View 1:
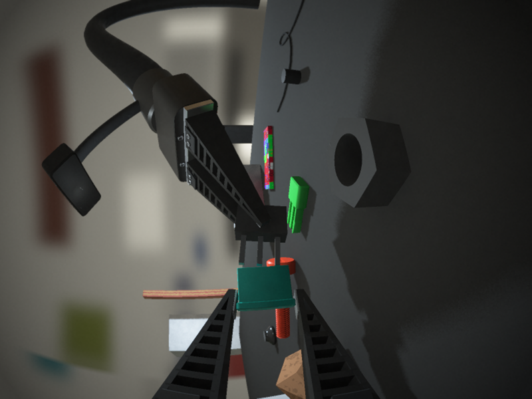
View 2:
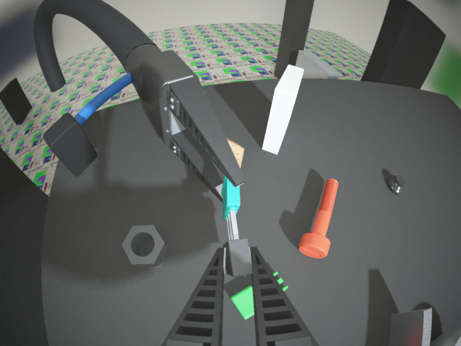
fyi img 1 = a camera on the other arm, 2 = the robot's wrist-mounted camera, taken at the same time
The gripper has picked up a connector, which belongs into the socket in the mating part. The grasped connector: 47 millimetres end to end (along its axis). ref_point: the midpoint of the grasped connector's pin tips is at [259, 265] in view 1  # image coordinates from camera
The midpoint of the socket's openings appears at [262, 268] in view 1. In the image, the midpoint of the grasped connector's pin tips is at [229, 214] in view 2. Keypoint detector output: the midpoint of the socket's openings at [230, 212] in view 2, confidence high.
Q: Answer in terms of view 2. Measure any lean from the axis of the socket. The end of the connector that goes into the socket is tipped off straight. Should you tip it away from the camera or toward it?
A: away
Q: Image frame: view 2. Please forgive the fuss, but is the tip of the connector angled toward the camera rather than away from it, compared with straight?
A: Yes
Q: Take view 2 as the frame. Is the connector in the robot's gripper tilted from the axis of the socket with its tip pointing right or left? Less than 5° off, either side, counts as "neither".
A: Left
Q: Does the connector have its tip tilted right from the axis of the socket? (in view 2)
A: No
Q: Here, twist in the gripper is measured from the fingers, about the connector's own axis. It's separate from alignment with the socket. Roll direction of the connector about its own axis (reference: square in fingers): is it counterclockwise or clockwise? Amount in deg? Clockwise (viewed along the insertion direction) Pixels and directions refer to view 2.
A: Clockwise, 10°
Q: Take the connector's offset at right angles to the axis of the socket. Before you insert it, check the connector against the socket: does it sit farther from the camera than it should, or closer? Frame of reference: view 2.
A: Closer
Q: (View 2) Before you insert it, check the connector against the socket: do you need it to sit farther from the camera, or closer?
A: Farther
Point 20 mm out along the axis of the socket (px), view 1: [260, 241]
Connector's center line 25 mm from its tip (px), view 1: [260, 233]
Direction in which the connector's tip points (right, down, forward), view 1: [-0.03, 0.75, -0.66]
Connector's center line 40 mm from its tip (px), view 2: [236, 265]
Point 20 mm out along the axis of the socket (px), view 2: [230, 237]
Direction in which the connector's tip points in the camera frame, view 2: [-0.13, -0.90, 0.41]
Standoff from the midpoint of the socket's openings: 2 mm
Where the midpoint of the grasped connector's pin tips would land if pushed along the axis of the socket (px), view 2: [229, 211]
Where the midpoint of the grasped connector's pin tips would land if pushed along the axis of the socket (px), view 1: [259, 268]
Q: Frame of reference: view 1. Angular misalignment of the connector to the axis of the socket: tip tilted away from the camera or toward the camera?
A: Toward
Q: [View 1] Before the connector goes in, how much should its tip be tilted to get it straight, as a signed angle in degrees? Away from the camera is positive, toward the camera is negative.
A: +9°
